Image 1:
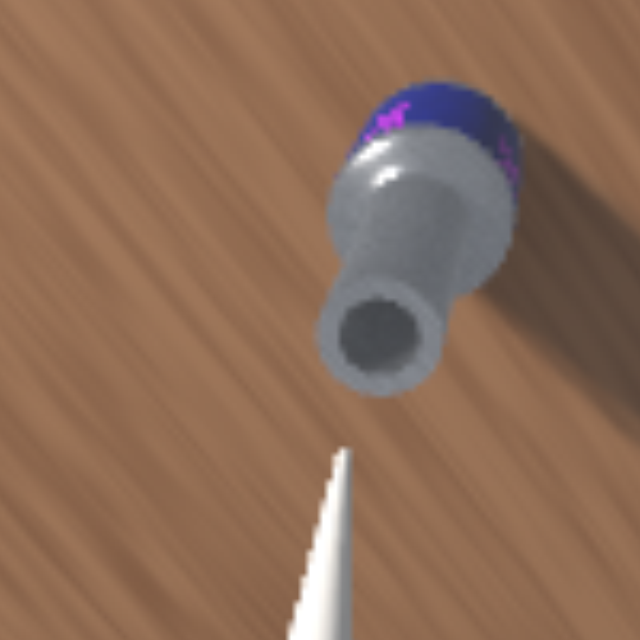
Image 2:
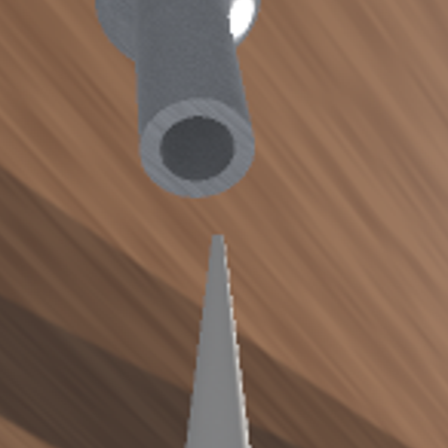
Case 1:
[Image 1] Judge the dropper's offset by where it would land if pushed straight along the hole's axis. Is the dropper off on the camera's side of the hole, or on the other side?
the other side
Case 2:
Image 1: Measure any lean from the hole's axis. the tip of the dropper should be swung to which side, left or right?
right
